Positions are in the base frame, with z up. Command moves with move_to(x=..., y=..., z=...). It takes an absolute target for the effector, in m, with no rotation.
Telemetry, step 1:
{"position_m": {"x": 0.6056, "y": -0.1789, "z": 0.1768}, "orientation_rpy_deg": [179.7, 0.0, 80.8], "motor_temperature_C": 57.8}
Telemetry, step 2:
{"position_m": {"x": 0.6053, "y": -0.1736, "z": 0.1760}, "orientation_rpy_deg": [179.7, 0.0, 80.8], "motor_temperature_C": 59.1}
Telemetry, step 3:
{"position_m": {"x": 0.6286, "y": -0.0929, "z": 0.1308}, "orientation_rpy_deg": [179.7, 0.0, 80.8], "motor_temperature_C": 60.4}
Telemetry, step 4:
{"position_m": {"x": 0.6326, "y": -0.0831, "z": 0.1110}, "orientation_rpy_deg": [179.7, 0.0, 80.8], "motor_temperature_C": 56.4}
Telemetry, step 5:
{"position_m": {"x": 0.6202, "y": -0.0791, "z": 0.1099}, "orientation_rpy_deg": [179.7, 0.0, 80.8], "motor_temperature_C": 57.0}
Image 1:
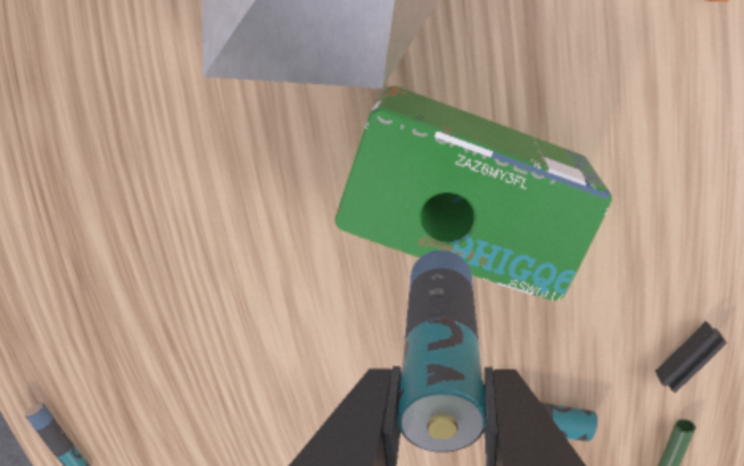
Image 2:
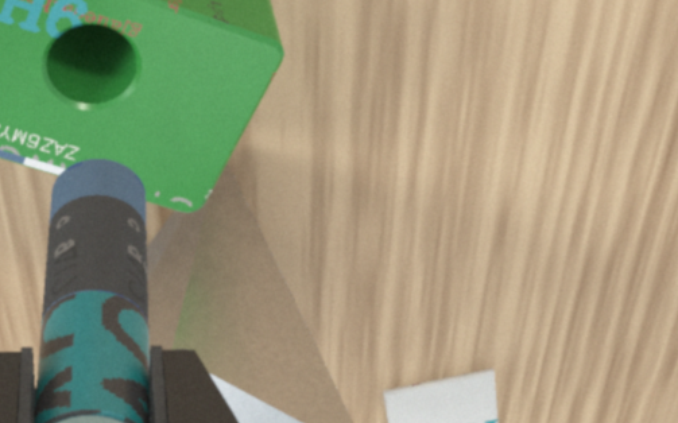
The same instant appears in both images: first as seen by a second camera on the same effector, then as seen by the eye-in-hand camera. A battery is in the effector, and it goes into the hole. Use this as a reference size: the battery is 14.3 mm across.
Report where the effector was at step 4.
{"x": 0.6326, "y": -0.0831, "z": 0.1110}

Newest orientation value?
[179.7, 0.0, 80.8]
